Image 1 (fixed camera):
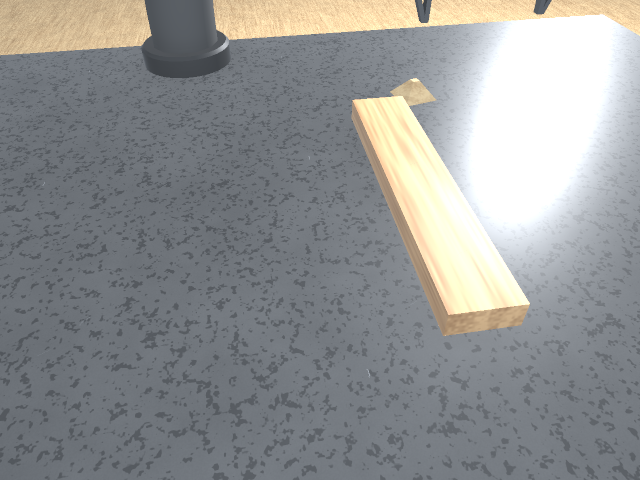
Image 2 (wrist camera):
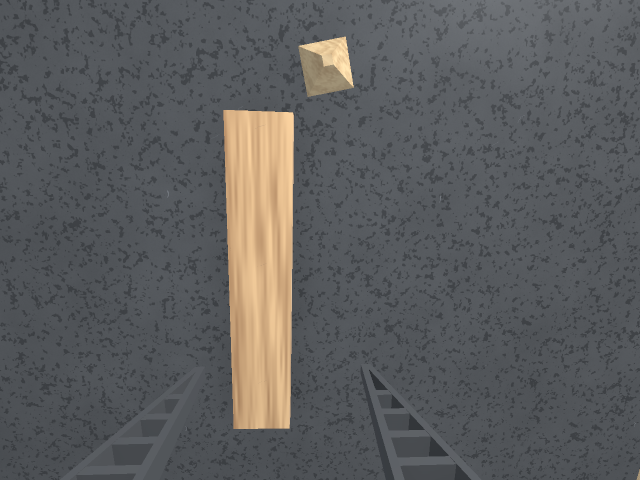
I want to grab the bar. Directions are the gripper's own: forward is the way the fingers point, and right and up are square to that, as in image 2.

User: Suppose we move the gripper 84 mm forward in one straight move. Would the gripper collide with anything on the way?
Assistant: No.

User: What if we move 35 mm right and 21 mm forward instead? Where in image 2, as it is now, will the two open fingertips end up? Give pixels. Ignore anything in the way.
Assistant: (293, 343) and (426, 341)

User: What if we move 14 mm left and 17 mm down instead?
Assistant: (173, 408) and (326, 405)

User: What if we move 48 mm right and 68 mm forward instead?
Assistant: (318, 303) and (421, 302)

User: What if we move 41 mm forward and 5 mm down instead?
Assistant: (228, 333) and (348, 331)

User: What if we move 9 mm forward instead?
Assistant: (211, 359) and (357, 356)

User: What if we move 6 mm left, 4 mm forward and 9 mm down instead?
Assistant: (196, 385) and (345, 382)

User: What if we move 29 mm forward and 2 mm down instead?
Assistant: (223, 338) and (351, 336)

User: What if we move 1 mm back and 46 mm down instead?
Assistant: (212, 465) and (357, 461)
